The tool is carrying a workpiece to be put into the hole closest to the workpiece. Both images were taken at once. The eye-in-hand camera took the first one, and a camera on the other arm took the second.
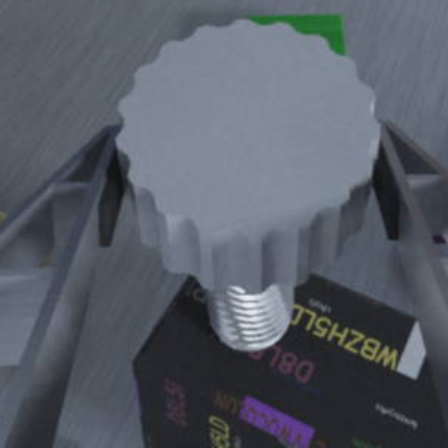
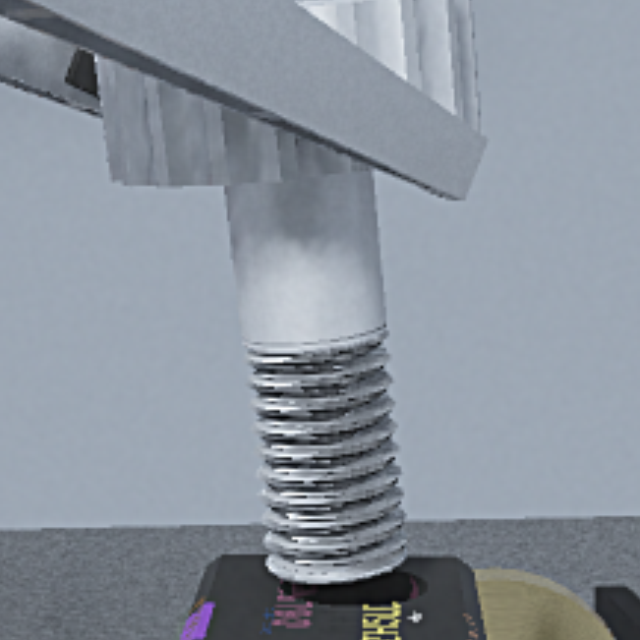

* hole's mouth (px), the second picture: [353, 585]
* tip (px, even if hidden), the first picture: [250, 310]
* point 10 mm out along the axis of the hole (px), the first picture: [249, 278]
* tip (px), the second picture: [338, 562]
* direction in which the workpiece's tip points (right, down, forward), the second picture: [0.10, 0.95, 0.28]
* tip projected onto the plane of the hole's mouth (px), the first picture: [250, 319]

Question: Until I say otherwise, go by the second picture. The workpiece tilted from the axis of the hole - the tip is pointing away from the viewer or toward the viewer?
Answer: away

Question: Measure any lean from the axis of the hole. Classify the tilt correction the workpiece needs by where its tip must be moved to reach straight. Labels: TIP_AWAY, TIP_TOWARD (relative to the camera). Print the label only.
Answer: TIP_TOWARD
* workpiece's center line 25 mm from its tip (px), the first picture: [249, 240]

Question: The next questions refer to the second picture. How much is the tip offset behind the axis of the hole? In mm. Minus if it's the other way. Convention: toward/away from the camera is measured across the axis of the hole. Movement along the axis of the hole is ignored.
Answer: -1

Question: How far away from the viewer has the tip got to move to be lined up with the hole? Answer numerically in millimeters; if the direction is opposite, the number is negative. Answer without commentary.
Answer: 1

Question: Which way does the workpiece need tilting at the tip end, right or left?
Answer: Left

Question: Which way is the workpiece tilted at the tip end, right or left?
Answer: Right
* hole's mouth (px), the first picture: [250, 309]
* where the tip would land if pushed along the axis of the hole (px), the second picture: [338, 587]
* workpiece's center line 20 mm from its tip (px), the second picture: [319, 385]
